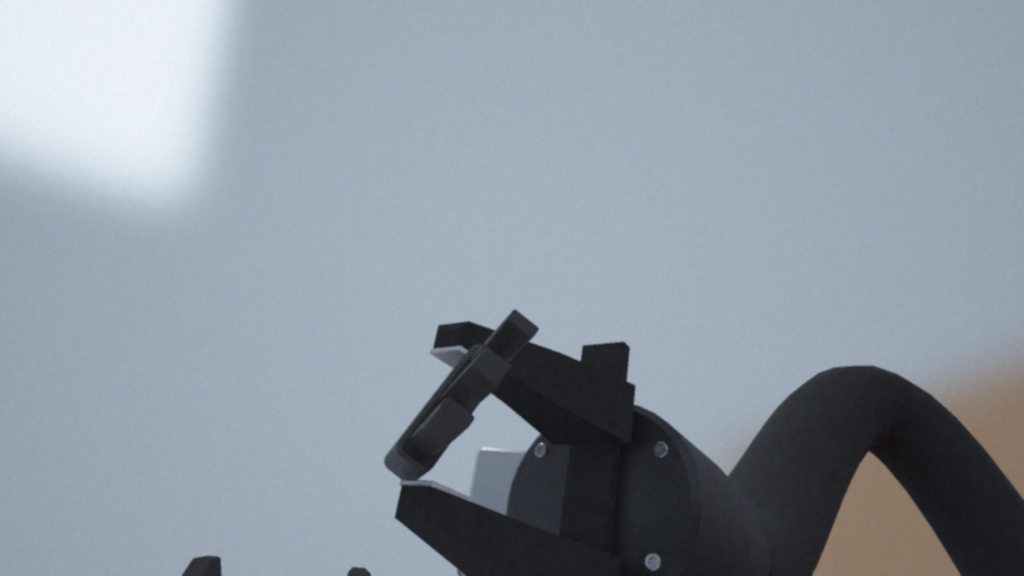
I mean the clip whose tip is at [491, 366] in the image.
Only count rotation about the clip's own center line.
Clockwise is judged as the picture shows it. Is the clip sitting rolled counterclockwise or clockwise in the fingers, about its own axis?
clockwise
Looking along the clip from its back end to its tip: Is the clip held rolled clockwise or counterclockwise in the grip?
counterclockwise
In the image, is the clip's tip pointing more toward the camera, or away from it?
toward
